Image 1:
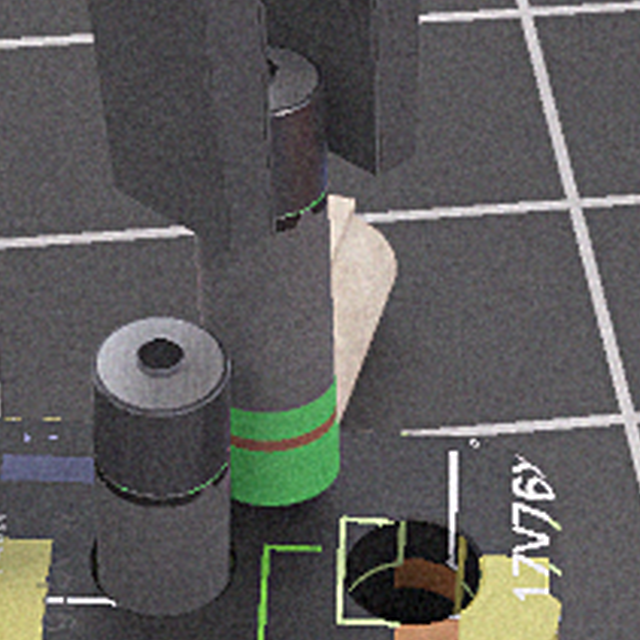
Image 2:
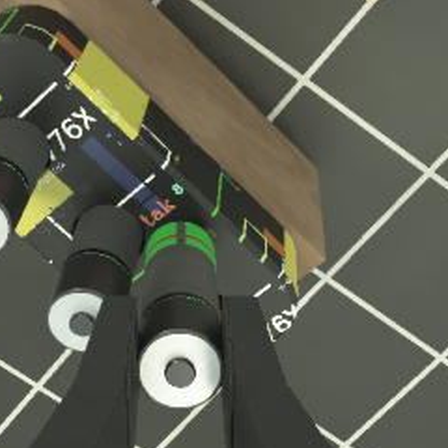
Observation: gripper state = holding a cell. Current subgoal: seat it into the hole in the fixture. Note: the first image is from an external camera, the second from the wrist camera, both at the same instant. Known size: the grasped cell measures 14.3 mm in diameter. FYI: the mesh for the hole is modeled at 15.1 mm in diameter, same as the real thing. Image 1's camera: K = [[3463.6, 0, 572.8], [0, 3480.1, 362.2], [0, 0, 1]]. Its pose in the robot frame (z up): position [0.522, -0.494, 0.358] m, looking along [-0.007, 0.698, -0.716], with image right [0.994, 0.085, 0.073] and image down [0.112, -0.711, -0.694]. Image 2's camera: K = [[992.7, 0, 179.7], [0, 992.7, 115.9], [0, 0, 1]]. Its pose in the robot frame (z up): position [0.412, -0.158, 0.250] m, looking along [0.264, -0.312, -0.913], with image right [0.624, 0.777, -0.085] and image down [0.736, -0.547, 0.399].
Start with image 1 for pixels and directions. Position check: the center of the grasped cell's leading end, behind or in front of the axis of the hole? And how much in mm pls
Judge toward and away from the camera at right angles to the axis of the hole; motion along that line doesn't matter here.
10.6 mm behind
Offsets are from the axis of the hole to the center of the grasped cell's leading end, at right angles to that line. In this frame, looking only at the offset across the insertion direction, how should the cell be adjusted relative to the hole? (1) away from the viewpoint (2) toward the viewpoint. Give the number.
2
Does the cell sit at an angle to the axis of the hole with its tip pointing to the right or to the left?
Right
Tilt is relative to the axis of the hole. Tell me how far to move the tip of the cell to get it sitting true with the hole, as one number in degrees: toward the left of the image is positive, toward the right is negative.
4°
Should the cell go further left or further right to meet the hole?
right
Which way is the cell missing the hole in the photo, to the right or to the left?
It's missing it to the left.
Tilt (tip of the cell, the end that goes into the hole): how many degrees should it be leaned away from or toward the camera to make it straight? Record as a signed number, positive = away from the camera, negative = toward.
10°
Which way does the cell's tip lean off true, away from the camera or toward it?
Toward
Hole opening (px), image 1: (413, 569)
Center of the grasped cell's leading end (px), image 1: (274, 468)
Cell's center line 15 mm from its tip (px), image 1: (269, 357)
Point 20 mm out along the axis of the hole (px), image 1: (421, 445)
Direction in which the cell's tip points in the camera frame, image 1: [-0.01, 0.81, 0.58]
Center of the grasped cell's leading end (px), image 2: (180, 253)
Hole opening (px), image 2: (197, 317)
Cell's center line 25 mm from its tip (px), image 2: (180, 304)
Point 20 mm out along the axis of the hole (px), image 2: (190, 375)
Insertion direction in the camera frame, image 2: [0.09, -0.40, 0.91]
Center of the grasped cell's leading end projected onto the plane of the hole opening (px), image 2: (181, 243)
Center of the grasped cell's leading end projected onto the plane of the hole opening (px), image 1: (274, 491)
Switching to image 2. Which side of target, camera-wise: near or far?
Near.
